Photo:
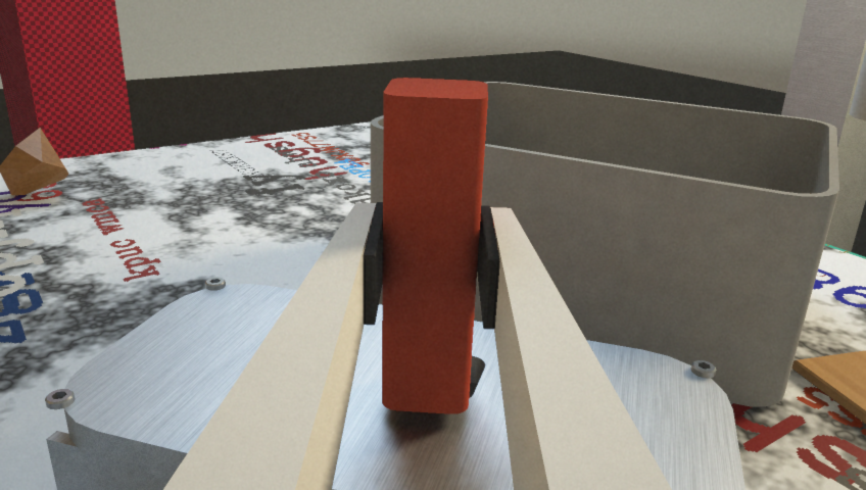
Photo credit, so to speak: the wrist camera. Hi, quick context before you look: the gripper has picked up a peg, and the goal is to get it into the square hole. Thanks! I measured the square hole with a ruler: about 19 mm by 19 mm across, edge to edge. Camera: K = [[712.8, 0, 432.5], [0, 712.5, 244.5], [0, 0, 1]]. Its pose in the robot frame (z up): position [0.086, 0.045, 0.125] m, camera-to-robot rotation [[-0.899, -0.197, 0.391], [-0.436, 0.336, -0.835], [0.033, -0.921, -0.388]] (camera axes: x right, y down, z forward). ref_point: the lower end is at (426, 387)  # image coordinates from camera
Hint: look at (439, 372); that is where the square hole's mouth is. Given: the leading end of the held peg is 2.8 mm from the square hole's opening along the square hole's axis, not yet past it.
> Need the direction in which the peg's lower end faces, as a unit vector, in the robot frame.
[0.00, 0.00, -1.00]
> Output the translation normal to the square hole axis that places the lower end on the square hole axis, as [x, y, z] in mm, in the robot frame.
[1.9, -10.4, 0.0]
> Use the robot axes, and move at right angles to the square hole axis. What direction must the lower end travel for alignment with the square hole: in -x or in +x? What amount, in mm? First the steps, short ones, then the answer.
Move right ≈ 2.6 mm, along [-0.91, -0.42, 0.00]
Move away from the camera ≈ 10.3 mm, along [0.42, -0.91, 0.00]
x: 2.6 × -0.91 + 10.3 × 0.42 = 2.0 mm
Final answer: 2.0 mm +x
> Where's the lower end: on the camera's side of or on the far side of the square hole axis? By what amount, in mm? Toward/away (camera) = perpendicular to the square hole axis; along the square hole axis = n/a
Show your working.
Lower end at (426, 387), square hole at (439, 372)
Gap along the axis ≈ 2.8 mm
Pushed straight in, it lands at (426, 398)
Its miss has a component of 26.2 px towards the camera
Scale that way ≈ 2.55 px/mm
Offset = 26.2 / 2.55 = 10.3 mm
Final answer: 10.3 mm to the camera's side
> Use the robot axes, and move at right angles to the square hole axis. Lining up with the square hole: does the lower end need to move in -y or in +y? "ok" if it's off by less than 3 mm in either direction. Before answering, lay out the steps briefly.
Move right ≈ 2.6 mm, along [-0.91, -0.42, 0.00]
Move away from the camera ≈ 10.3 mm, along [0.42, -0.91, 0.00]
y: 2.6 × -0.42 + 10.3 × -0.91 = -10.5 mm
Final answer: -y
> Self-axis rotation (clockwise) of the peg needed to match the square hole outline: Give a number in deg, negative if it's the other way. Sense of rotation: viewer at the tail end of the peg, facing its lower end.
13
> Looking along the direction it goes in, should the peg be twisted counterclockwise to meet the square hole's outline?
No.
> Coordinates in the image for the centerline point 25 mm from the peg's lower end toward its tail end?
(430, 282)
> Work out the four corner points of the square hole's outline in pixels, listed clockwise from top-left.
(412, 344), (488, 358), (469, 403), (385, 386)
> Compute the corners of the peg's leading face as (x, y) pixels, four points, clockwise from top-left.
(389, 361), (469, 366), (468, 415), (379, 409)
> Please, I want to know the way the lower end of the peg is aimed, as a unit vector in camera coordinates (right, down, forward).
[-0.03, 0.92, 0.39]
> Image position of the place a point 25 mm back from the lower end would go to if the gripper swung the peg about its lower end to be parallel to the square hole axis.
(430, 282)
